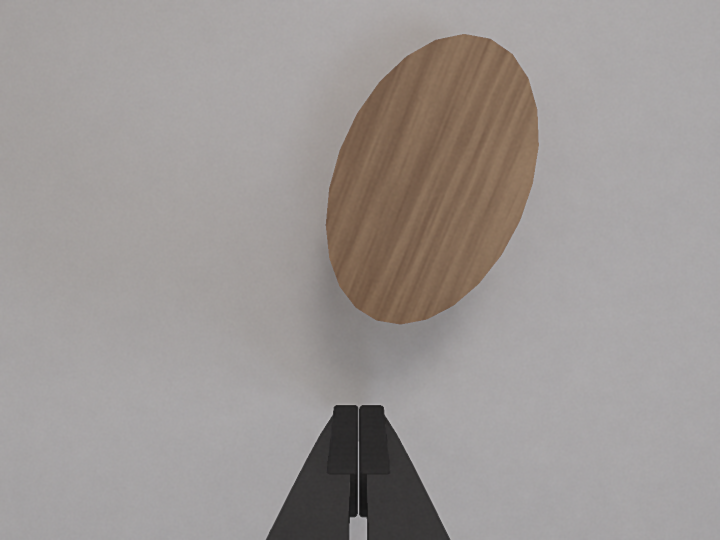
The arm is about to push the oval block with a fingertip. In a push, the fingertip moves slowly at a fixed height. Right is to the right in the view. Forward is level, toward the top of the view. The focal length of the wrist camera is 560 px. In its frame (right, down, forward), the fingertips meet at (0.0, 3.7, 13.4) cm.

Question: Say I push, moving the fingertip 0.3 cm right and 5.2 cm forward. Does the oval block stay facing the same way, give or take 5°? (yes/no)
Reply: no
